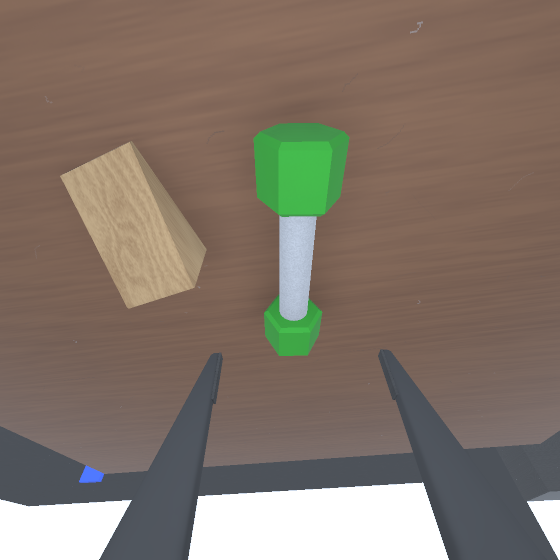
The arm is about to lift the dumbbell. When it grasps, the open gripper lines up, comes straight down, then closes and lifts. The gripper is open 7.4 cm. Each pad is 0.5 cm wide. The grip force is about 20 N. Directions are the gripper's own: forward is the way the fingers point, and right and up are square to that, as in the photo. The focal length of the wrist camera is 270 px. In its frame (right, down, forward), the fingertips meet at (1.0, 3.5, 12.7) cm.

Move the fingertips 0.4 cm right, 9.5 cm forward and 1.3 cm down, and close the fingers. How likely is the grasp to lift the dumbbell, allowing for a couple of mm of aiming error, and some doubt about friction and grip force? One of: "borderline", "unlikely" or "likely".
likely
